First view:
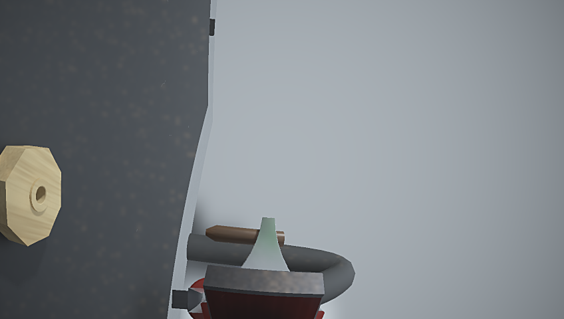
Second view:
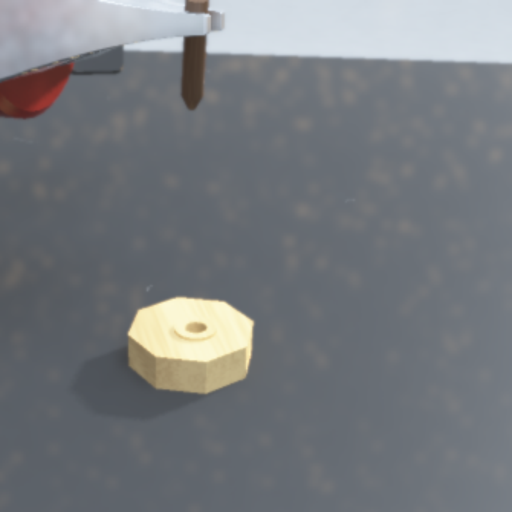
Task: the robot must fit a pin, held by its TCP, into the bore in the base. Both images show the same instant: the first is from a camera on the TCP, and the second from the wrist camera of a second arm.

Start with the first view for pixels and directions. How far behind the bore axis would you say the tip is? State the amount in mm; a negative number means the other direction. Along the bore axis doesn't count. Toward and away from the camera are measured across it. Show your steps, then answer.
The first view: tip at [205, 232], bore at [41, 195]
The second view: tip at [191, 108], bore at [195, 327]
Let g be the gap along the axis, d the offset away from the first view's camera, and s the offset downward in the first view
s ≈ 4.2 mm
In the first view it looks 66.3 mm out along the axis: 0.79 g + 0.61 d - 0.01 s = 66.3
In the second view it looks 67.7 mm out along the axis: 0.86 g - 0.48 d - 0.17 s = 67.7
Solving: g = 81.4 mm, d = 3.3 mm
So: 3.3
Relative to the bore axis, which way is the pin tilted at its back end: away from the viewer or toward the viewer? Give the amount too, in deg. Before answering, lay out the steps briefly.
If it were straight, the pin would be seen about 84° from end-on
It's seen about 91° from end-on
Its back end leans 91 - 84 = 7° away from the viewer, so its tip points toward the viewer
So: Away, 7°
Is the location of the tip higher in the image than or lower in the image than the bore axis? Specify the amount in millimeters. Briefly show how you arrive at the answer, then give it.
Tip at [205, 232], bore at [41, 195]
Gap along the axis ≈ 81.2 mm
Pushed straight in, it lands at [44, 204]
Its miss has a component of 8.9 px toward the bottom of the picture
Scale that way ≈ 2.13 px/mm
Offset = 8.9 / 2.13 = 4.2 mm
So: Lower, 4.2 mm
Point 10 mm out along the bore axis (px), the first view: [57, 198]
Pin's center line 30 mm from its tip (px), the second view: [196, 9]
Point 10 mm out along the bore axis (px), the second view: [196, 302]
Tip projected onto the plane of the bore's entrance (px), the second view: [187, 333]
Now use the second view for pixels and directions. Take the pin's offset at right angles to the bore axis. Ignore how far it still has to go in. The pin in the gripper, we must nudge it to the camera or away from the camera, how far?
Away from the camera, 4.8 mm.
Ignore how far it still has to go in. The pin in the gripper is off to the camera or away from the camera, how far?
To the camera, 4.8 mm.
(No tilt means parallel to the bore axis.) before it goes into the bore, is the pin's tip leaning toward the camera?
no
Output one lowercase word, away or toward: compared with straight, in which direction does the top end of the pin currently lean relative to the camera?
toward
